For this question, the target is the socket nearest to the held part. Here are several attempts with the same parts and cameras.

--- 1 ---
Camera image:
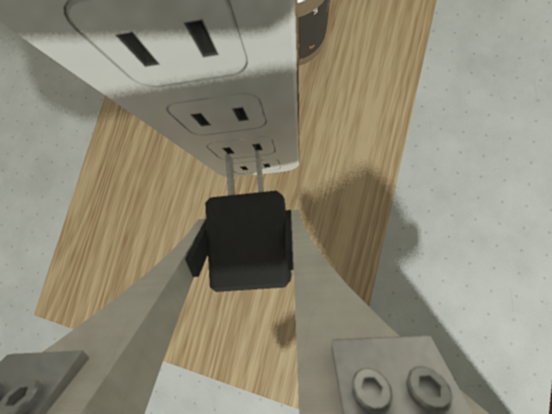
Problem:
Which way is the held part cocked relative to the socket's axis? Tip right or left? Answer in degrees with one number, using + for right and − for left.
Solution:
0
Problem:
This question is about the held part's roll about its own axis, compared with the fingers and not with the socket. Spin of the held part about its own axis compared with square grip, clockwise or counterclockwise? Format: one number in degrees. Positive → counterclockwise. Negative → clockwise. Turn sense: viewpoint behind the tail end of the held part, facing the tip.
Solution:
0

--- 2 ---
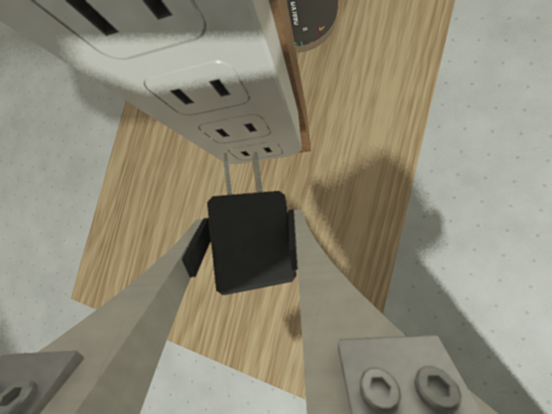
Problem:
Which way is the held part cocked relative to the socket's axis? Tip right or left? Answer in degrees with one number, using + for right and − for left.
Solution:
-3
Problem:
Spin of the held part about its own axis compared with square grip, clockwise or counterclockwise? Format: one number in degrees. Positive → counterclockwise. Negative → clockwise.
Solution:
-21

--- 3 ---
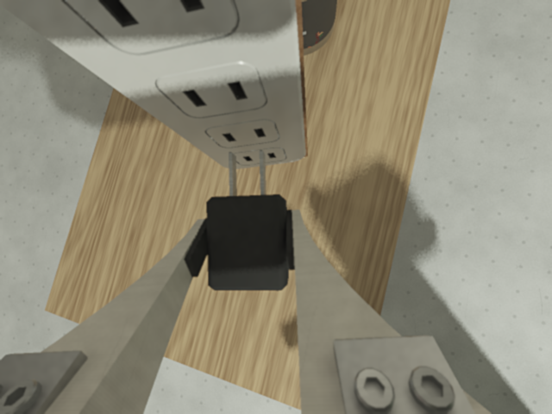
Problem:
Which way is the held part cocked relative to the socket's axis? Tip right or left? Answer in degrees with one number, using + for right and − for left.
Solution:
3
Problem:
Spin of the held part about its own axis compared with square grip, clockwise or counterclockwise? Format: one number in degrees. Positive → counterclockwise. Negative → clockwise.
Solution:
0

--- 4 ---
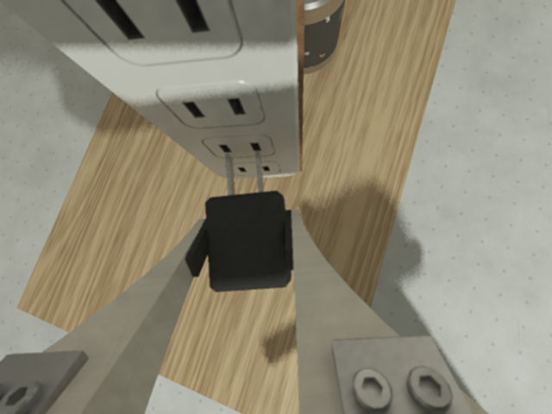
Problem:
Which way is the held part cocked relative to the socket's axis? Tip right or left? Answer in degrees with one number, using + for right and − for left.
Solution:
-4
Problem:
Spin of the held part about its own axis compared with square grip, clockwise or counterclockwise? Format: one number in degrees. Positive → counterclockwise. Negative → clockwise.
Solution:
-1

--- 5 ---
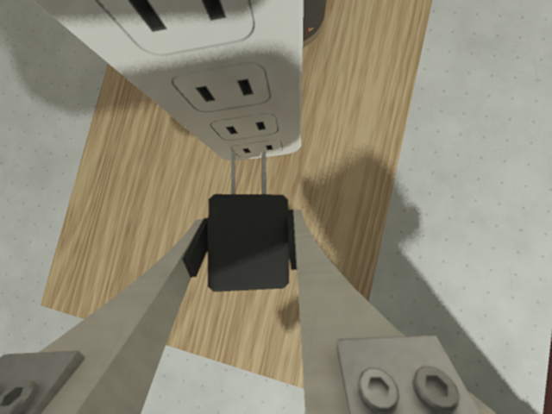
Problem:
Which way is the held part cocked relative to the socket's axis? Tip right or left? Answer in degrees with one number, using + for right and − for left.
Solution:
6
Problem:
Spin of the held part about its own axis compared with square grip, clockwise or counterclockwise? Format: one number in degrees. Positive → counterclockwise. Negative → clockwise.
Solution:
-14

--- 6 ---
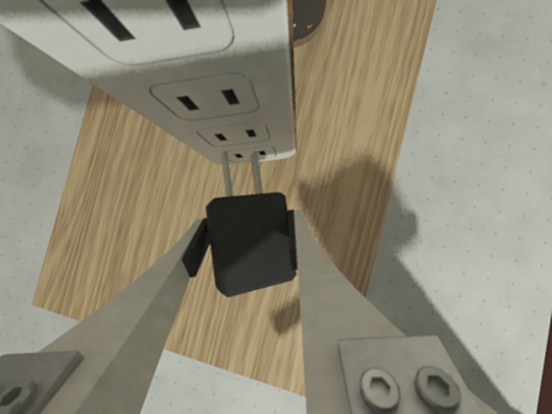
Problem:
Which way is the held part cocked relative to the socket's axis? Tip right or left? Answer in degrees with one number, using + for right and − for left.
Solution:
-3
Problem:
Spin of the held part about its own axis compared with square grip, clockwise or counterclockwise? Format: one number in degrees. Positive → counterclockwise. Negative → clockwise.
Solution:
-29
